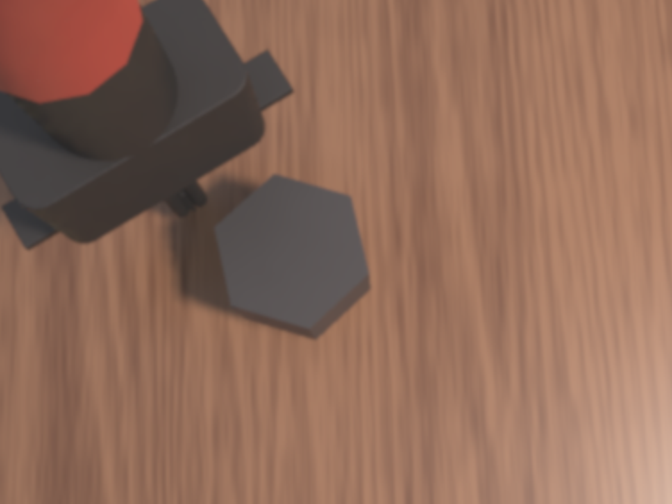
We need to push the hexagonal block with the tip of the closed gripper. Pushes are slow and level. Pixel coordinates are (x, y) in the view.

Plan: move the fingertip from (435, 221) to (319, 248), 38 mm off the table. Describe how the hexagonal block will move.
It slides along with almost no turn.
